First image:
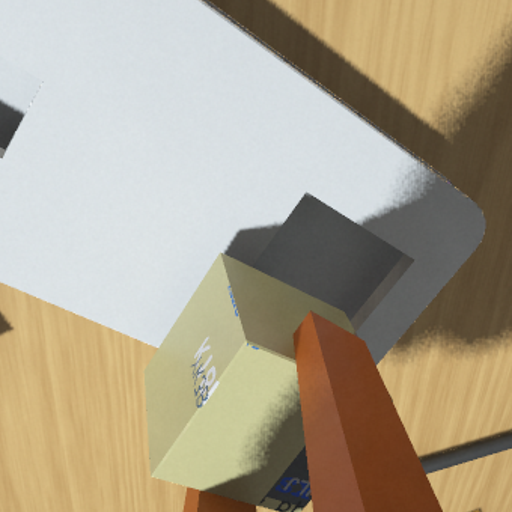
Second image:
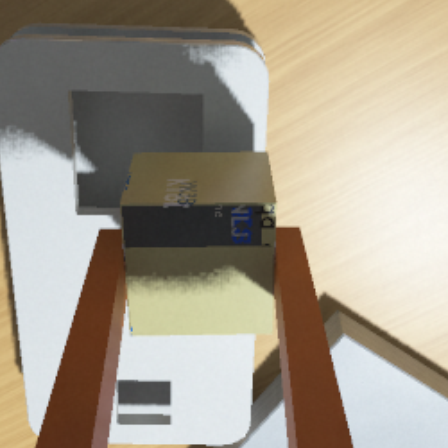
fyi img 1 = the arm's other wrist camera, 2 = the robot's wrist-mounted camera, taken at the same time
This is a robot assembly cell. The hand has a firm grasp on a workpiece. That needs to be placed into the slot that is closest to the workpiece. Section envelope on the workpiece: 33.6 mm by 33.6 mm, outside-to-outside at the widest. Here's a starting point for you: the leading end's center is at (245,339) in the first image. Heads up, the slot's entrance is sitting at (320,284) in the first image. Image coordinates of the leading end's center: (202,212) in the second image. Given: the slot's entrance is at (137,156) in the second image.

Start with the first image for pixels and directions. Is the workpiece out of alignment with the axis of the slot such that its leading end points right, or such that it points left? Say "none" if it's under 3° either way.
none
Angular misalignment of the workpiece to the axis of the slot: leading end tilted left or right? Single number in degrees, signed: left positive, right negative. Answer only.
0
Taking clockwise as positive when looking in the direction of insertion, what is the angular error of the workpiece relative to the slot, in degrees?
-2°
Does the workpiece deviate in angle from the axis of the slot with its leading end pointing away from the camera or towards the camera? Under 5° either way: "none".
none
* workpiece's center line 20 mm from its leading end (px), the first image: (261,395)
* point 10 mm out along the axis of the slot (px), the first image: (331,305)
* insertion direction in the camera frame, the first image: [-0.24, -0.52, 0.82]
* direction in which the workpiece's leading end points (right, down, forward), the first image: [-0.24, -0.52, 0.82]
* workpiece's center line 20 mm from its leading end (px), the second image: (201,246)
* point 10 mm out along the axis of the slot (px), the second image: (133,170)
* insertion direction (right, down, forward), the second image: [-0.02, -0.46, 0.89]
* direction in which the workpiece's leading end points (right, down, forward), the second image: [-0.02, -0.46, 0.89]
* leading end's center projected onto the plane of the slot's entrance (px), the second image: (203,199)
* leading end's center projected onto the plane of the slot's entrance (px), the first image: (239,319)
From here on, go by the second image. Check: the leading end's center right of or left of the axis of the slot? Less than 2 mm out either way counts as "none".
right
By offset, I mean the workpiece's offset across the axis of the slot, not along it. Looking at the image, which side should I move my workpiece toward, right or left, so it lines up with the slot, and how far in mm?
Left, 19 mm
